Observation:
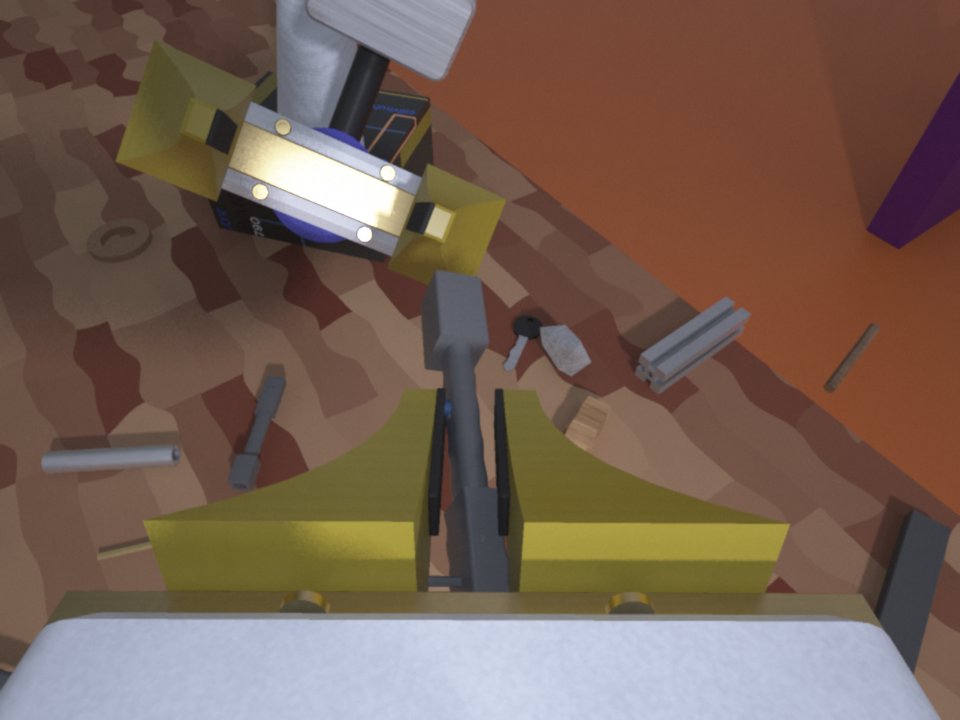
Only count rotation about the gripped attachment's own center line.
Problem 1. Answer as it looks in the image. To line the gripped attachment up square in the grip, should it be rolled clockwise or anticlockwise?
anticlockwise
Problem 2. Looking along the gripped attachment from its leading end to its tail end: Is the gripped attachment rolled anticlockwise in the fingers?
yes
